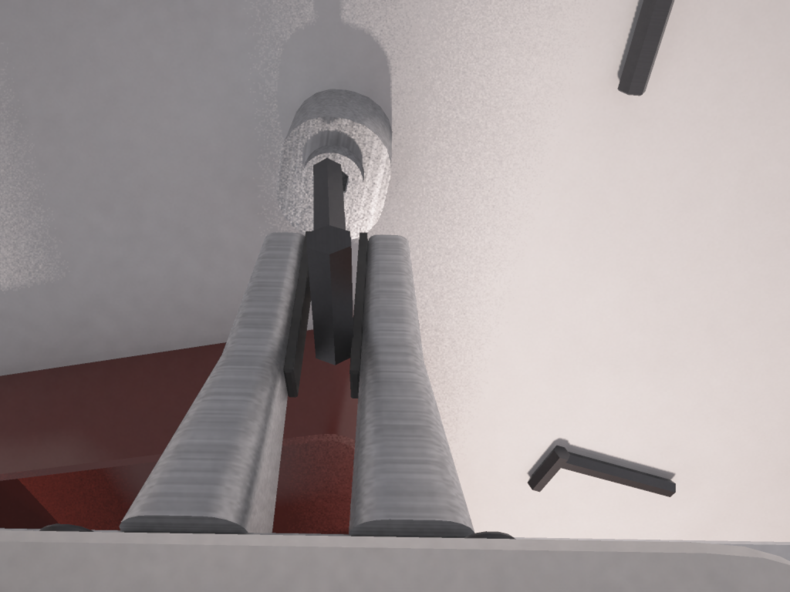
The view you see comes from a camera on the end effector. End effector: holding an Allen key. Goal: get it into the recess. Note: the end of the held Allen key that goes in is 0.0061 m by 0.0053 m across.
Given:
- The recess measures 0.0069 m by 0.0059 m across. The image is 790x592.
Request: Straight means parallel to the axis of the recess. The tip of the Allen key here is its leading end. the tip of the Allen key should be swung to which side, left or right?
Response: right
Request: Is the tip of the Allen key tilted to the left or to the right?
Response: The tip is tilted to the left.
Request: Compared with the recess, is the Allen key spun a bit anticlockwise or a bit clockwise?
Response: anticlockwise
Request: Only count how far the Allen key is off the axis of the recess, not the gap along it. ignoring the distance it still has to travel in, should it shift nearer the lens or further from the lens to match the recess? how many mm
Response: further from the lens, 5.0 mm
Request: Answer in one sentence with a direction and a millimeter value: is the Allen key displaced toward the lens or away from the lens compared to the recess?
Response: It is displaced 5.0 mm toward the lens.
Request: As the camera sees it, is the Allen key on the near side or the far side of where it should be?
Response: the near side
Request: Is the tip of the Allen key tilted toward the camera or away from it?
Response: toward
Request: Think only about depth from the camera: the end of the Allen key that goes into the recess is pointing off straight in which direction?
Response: Toward the camera
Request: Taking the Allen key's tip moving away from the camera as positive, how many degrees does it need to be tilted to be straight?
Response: 2°
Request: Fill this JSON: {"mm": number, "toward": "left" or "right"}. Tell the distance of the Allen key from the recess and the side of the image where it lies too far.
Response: {"mm": 1.4, "toward": "left"}
